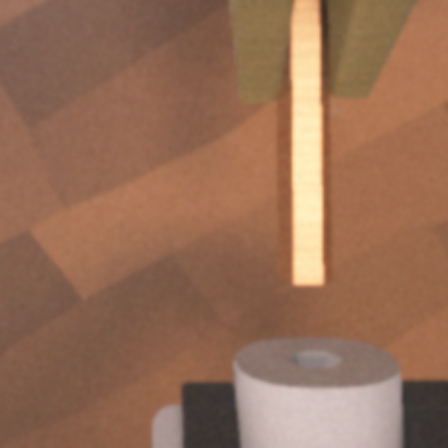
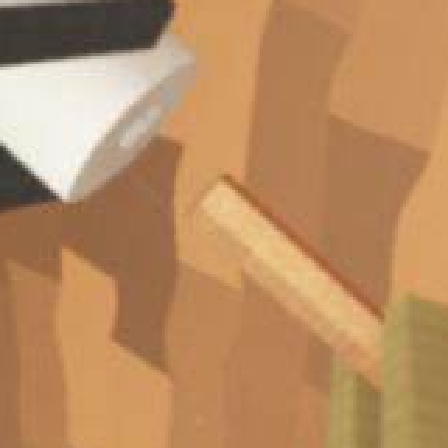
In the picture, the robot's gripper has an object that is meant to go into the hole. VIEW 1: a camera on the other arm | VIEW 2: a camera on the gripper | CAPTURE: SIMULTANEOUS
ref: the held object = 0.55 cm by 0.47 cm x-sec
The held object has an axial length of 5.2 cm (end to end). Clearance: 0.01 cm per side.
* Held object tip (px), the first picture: (305, 282)
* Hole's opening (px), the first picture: (314, 359)
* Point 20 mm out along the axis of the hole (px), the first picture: (308, 159)
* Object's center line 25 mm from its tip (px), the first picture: (302, 34)
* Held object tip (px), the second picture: (204, 193)
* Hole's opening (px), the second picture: (137, 129)
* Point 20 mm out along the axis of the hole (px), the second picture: (308, 291)
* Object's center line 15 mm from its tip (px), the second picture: (335, 309)
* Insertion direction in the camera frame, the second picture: [-0.72, -0.68, -0.15]
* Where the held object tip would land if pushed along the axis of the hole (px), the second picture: (134, 128)
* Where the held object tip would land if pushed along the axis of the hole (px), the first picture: (307, 362)

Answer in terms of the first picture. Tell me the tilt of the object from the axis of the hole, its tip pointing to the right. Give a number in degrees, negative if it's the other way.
-1

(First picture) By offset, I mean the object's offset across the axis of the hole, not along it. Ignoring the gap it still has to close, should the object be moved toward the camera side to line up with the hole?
No

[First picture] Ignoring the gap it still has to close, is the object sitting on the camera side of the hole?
Yes

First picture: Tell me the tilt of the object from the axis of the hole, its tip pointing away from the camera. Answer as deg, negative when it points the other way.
-4

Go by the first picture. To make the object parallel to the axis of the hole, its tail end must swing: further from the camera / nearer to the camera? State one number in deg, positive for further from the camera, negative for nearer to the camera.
-4

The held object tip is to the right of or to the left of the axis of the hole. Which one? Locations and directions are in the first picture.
Left

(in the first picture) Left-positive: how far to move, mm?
-1 mm
